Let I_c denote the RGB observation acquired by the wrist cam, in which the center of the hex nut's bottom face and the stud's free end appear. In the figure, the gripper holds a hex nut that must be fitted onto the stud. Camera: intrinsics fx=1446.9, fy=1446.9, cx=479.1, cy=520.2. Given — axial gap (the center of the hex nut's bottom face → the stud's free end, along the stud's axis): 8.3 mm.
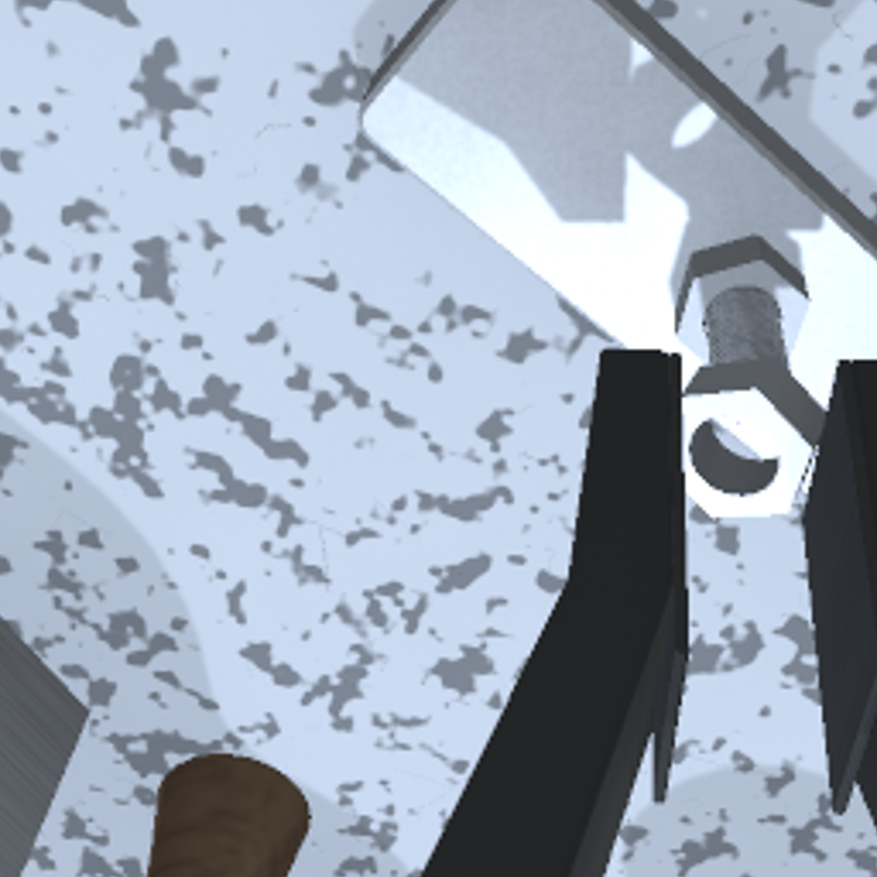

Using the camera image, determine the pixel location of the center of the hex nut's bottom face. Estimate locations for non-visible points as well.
(753, 421)

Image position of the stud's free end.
(753, 392)

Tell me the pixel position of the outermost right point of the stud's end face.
(792, 386)

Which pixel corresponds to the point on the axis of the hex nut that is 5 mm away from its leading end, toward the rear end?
(739, 446)

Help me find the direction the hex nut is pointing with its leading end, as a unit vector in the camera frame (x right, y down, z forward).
[0.41, -0.52, 0.75]

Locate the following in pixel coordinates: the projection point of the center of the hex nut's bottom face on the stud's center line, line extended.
(760, 437)

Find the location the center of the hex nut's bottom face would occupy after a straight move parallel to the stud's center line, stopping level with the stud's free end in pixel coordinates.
(747, 376)

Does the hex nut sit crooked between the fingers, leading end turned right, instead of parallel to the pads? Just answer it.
yes

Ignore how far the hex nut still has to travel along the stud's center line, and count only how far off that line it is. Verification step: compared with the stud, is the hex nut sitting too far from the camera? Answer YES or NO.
NO

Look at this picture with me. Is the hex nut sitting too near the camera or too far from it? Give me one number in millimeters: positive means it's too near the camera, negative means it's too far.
+2.0 mm

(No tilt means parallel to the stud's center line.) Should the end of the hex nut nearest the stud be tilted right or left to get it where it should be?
left

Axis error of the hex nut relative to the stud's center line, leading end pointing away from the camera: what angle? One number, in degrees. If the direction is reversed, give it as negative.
6
